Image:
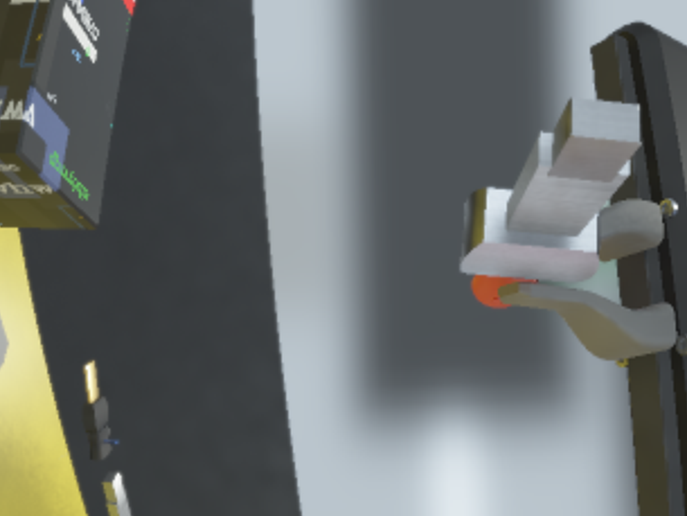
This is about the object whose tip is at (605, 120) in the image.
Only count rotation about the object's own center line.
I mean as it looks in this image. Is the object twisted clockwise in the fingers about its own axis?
Yes
